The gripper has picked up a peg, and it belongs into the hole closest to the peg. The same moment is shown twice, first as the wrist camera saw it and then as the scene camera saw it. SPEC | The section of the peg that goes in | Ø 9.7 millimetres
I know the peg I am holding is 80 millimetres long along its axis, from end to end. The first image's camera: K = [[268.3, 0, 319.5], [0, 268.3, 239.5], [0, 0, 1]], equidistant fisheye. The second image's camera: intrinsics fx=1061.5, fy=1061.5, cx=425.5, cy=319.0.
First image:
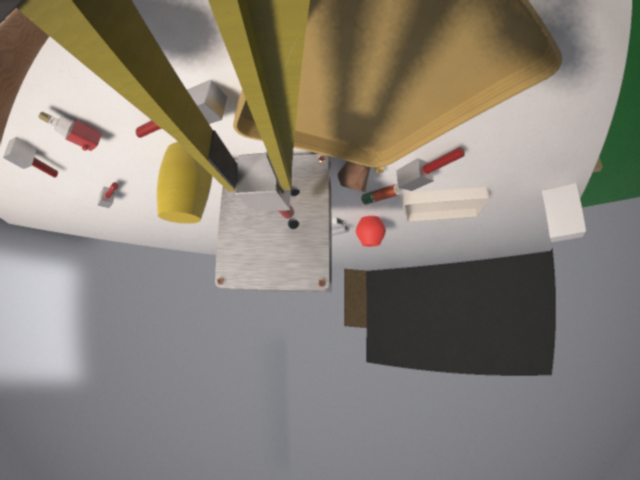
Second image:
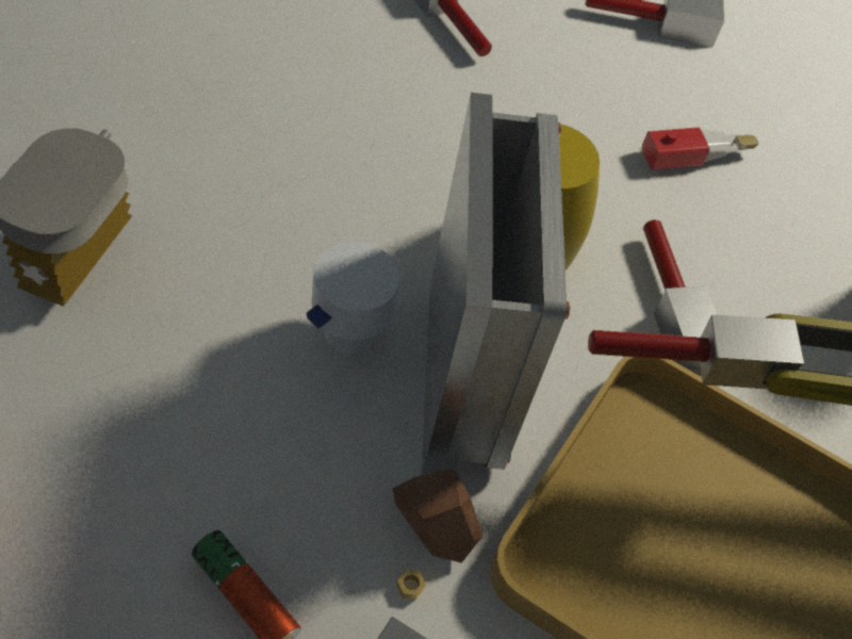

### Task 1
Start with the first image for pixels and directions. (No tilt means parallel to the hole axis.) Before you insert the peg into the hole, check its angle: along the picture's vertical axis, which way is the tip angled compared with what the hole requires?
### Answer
Up
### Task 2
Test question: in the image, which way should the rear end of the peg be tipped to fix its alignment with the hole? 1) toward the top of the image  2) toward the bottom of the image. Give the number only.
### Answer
1
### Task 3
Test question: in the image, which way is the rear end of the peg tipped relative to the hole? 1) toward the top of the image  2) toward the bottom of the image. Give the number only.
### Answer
2
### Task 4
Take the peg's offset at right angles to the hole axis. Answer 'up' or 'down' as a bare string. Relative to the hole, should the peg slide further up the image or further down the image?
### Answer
down
